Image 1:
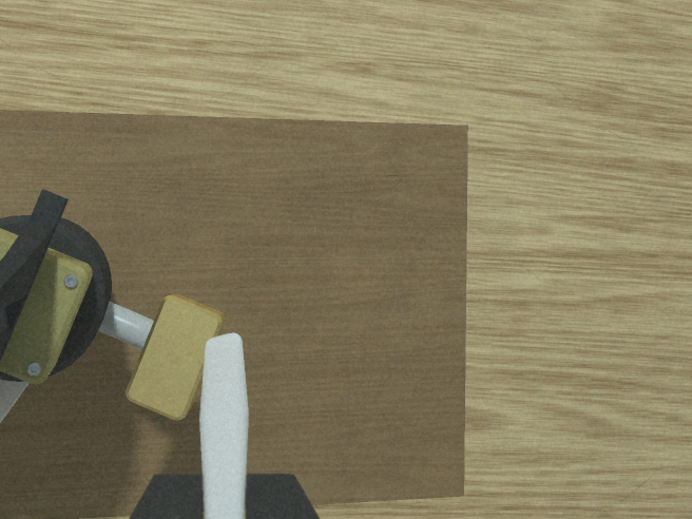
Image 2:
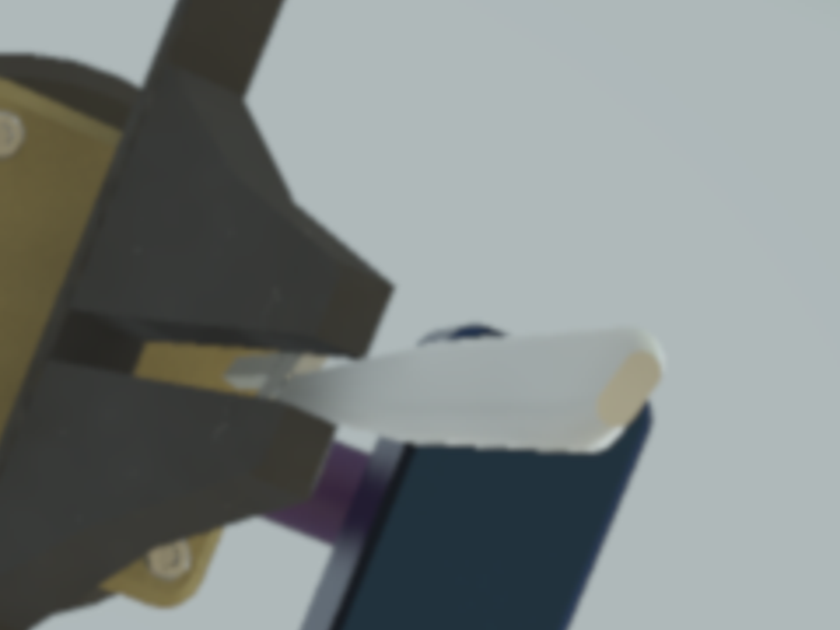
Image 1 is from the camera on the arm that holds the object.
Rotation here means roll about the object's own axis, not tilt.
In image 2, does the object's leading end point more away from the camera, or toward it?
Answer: toward
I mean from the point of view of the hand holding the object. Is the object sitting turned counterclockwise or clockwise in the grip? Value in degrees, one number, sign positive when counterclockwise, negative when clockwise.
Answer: 15
